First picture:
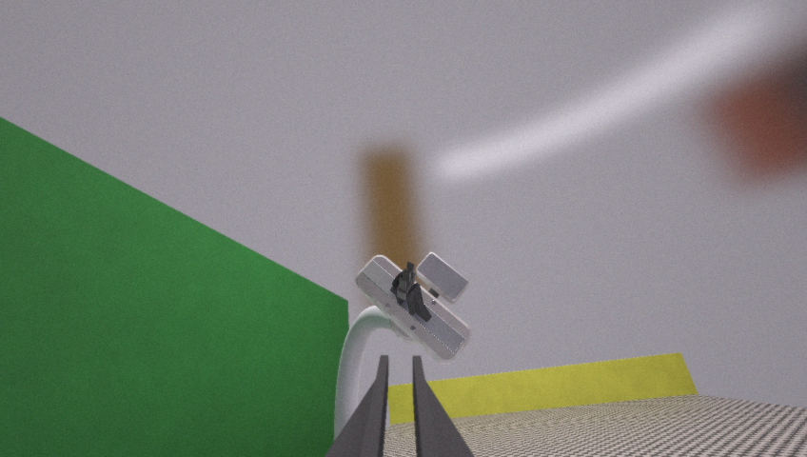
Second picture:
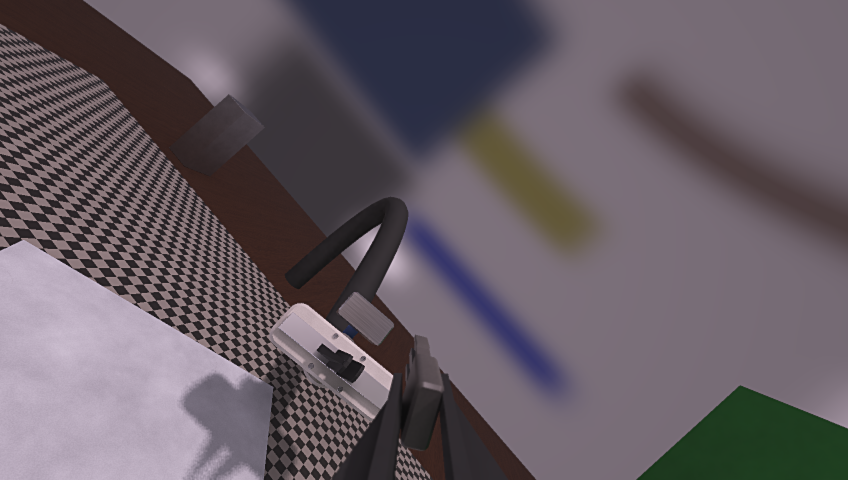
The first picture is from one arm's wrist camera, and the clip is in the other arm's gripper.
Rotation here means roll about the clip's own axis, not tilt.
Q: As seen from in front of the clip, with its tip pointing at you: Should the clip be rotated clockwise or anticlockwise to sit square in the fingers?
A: Clockwise
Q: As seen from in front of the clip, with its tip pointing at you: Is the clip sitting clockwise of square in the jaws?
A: No
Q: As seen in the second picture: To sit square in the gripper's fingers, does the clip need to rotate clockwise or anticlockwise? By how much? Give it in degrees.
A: Anticlockwise, 16 deg
